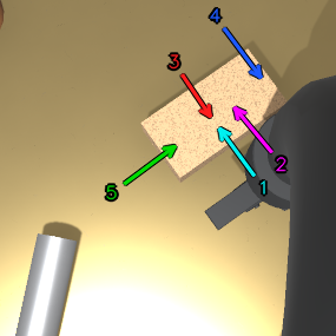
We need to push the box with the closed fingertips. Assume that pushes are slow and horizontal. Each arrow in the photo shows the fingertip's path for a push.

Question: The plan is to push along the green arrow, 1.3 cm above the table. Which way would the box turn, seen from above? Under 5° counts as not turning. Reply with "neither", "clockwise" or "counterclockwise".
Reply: neither
